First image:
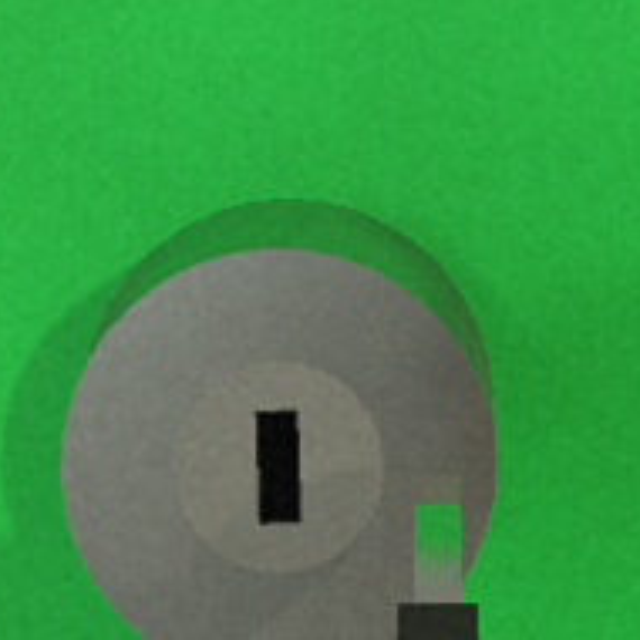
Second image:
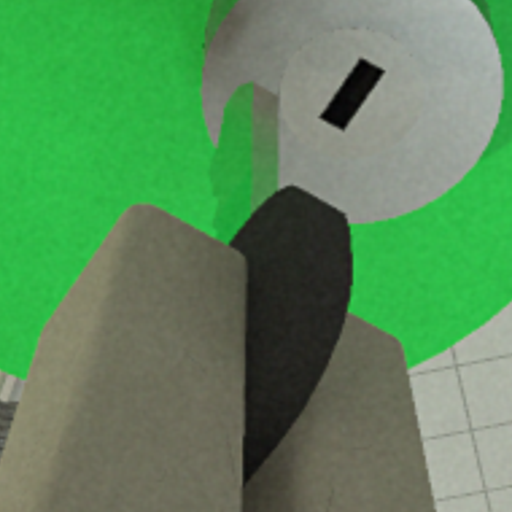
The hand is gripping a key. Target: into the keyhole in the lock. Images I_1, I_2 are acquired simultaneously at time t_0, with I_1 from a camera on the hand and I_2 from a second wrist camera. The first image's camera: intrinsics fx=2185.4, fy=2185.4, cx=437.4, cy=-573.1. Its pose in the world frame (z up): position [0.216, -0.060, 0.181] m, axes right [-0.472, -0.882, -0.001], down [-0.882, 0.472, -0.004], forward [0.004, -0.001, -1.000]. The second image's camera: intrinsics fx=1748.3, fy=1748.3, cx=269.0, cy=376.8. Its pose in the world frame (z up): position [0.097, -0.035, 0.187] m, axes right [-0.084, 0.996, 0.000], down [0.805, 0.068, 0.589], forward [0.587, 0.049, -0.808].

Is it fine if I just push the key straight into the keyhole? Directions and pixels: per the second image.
Not yet. Move the key 9.2 mm right and 3.6 mm away from the camera. Then guide it straight in.
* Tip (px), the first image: (437, 493)
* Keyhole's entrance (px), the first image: (278, 466)
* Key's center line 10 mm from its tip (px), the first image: (437, 586)
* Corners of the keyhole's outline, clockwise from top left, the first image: (255, 410), (298, 409), (302, 523), (258, 524)
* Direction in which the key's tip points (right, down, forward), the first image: [0.00, 0.00, 1.00]
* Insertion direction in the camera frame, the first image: [0.00, 0.00, 1.00]
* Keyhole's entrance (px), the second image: (351, 94)
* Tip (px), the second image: (243, 102)
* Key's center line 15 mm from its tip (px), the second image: (241, 194)
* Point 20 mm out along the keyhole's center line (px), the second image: (361, 212)
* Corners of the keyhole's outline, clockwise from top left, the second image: (360, 56), (386, 70), (343, 131), (318, 117)
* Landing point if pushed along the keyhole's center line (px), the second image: (244, 59)
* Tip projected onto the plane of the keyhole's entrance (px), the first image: (437, 428)
